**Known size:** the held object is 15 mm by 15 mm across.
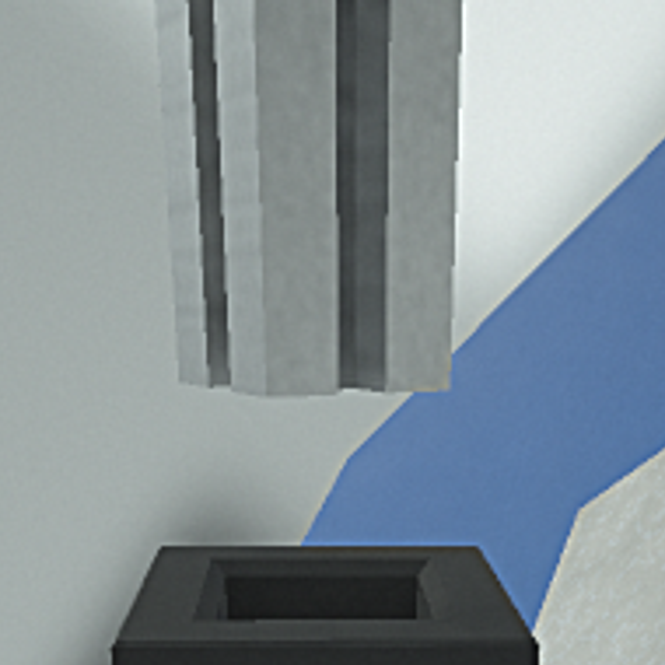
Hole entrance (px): (323, 585)
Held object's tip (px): (311, 386)
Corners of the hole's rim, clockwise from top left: (225, 561), (418, 561), (439, 614), (211, 615)
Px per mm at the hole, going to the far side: 3.3
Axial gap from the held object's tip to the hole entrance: 14.4 mm
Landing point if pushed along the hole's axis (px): (313, 577)
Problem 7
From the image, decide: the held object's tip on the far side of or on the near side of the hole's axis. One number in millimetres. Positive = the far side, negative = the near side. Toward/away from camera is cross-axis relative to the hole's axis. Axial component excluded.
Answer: 2.7
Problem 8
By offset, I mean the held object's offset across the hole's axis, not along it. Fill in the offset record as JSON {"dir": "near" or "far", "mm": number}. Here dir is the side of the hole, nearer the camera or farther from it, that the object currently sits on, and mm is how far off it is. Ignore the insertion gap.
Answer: {"dir": "far", "mm": 2.7}
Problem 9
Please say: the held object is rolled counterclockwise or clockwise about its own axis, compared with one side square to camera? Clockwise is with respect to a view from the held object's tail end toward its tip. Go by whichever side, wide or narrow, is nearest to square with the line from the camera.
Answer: Counterclockwise
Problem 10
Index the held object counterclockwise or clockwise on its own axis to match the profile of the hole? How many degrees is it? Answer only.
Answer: Clockwise, 28 degrees
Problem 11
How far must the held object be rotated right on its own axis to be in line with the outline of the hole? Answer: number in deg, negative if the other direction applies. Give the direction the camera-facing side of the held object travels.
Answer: -28
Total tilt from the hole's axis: 1 degree
